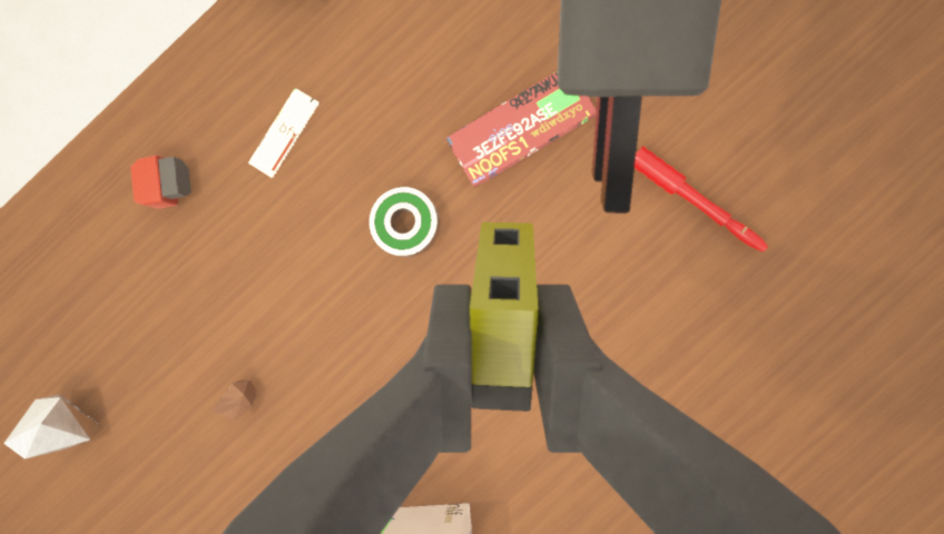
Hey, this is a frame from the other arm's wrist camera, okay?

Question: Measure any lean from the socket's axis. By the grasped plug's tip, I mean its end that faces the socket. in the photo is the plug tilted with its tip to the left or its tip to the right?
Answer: right

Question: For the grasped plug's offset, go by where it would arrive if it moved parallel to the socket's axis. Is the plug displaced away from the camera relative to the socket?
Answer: No

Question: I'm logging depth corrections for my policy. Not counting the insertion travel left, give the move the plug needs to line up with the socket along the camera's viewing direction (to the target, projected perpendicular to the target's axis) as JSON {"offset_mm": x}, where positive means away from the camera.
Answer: {"offset_mm": 6}

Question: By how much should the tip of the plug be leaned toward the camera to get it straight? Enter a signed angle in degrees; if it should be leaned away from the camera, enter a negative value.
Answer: -9°

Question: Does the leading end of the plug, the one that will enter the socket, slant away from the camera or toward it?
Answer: toward

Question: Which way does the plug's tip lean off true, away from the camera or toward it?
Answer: Toward

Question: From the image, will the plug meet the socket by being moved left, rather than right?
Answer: Yes

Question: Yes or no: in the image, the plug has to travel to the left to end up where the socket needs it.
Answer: Yes

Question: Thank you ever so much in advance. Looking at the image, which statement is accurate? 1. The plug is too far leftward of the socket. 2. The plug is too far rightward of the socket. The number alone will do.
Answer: 2
